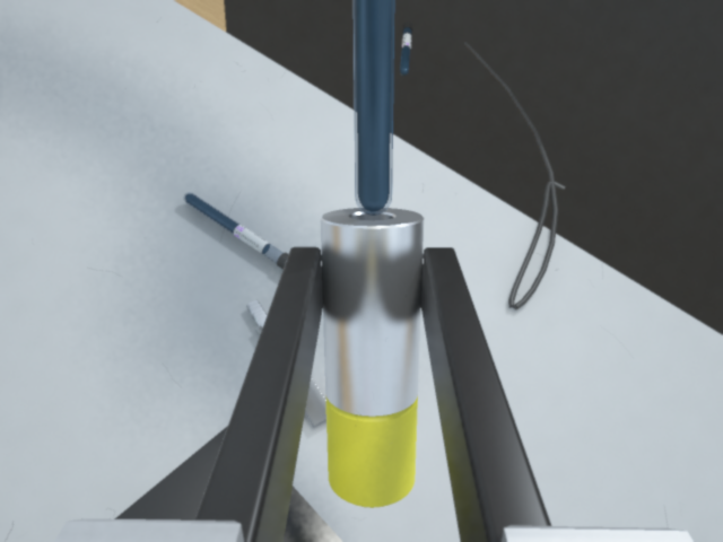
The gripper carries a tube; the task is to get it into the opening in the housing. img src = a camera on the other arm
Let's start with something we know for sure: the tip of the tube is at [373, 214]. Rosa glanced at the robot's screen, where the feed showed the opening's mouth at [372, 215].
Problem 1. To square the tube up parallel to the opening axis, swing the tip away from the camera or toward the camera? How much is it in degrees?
away, 1 degree
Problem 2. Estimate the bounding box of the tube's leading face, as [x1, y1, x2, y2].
[365, 213, 381, 216]
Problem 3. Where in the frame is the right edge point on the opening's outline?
[394, 215]
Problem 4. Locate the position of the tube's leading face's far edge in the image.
[373, 213]
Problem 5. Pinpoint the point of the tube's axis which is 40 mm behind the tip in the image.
[373, 19]
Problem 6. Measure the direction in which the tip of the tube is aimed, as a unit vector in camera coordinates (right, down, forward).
[0.01, 0.96, 0.29]
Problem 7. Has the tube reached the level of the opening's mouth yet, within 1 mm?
yes
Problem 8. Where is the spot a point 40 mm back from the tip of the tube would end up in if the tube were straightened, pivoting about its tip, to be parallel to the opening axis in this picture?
[374, 18]
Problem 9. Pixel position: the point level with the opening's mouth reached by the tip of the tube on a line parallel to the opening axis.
[373, 215]
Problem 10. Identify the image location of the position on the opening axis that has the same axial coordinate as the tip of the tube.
[372, 215]
